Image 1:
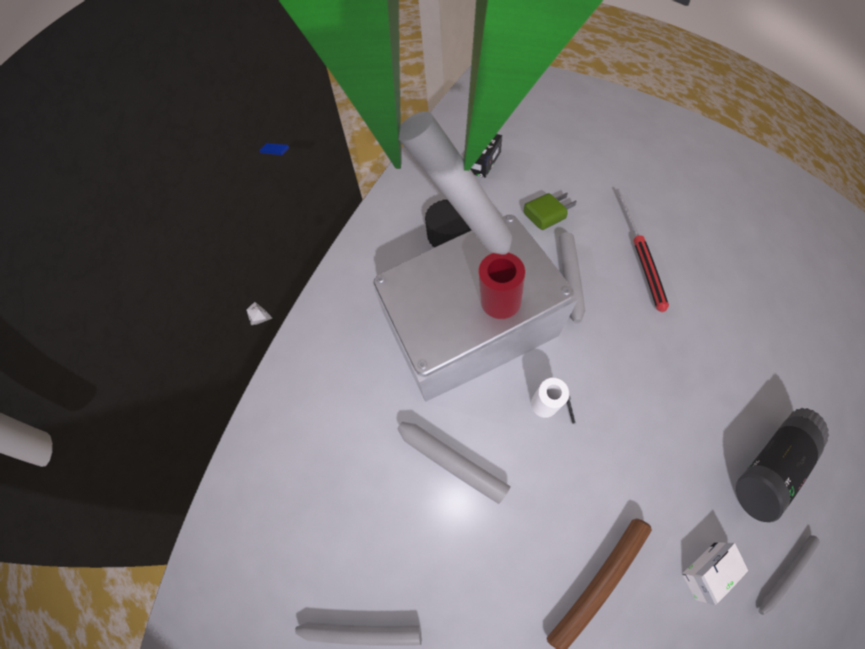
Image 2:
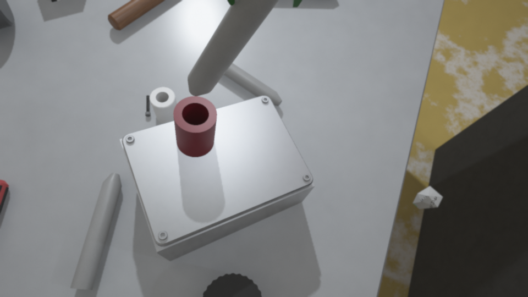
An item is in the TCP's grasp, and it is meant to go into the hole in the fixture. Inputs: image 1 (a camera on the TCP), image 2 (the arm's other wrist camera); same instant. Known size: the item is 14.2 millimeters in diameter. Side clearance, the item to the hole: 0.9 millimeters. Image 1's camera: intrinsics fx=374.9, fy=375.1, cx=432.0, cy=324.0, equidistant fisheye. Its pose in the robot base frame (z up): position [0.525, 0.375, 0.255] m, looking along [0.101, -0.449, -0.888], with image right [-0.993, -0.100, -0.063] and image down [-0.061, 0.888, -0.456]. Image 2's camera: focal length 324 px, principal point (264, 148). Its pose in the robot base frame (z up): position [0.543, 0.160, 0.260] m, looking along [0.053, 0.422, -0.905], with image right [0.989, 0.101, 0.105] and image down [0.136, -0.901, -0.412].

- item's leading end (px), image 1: (503, 248)
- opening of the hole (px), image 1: (501, 270)
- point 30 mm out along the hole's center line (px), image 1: (502, 236)
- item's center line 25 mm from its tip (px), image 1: (484, 220)
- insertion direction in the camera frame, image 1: [0.15, 0.42, 0.90]
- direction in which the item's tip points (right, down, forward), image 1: [0.49, 0.34, 0.80]
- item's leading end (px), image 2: (194, 91)
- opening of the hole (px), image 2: (195, 113)
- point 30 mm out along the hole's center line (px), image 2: (195, 82)
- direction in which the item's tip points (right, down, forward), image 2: [-0.53, 0.41, 0.74]
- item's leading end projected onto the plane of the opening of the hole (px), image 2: (194, 112)
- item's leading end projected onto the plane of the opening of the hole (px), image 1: (503, 271)
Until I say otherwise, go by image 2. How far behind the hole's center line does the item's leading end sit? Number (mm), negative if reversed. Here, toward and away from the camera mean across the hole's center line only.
+1.0
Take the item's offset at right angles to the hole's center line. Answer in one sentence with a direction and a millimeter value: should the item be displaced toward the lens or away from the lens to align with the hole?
It should be displaced 1.0 mm toward the lens.
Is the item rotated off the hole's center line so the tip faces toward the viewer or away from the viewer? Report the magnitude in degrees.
0 degrees
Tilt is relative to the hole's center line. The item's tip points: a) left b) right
a
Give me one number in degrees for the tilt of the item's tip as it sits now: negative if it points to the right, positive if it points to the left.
+21°
